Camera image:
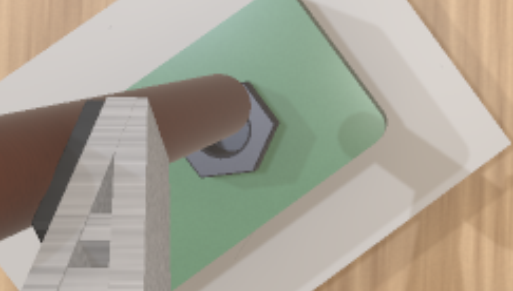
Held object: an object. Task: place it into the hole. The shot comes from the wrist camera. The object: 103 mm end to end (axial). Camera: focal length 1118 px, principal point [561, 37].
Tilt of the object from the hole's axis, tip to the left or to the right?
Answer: Right

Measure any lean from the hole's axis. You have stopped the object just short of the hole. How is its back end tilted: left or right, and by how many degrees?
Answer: Left, 2°

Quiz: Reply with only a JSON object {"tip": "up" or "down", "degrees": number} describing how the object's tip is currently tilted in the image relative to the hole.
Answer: {"tip": "up", "degrees": 2}

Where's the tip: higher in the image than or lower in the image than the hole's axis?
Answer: Higher
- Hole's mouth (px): [222, 130]
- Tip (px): [218, 106]
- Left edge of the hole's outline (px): [196, 130]
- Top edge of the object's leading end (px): [218, 73]
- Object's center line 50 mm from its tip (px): [117, 138]
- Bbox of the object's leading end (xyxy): [185, 73, 250, 138]
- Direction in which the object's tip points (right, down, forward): [-0.08, -0.01, 1.00]
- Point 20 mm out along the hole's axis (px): [203, 136]

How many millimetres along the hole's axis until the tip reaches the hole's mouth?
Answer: Hard to tell when looking along the axis: about 47 to 73 mm. A look from the side would settle it.
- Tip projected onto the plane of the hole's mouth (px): [270, 93]
